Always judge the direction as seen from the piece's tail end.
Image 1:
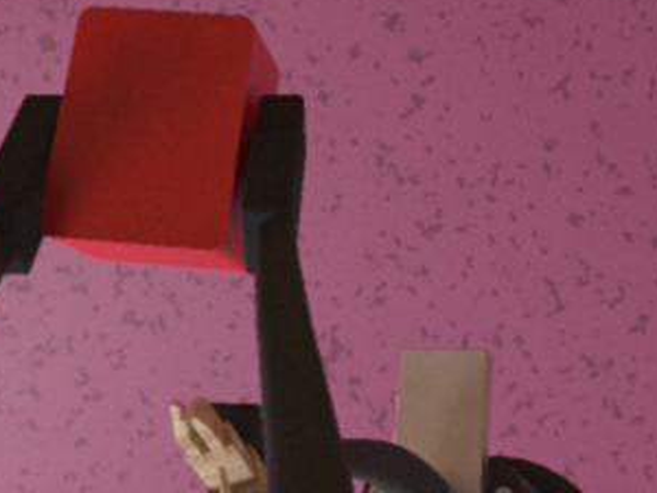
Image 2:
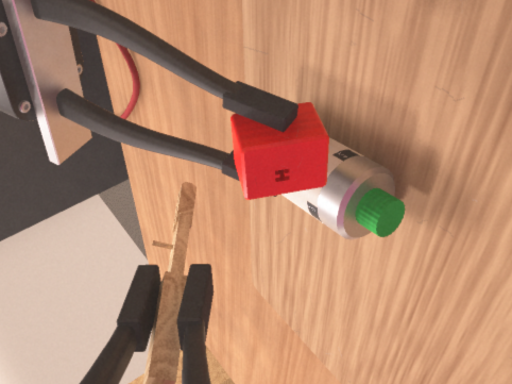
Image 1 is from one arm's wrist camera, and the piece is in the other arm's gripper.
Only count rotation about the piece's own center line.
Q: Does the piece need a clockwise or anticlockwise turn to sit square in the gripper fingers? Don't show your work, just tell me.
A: anticlockwise
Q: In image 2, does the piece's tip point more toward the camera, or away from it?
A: away
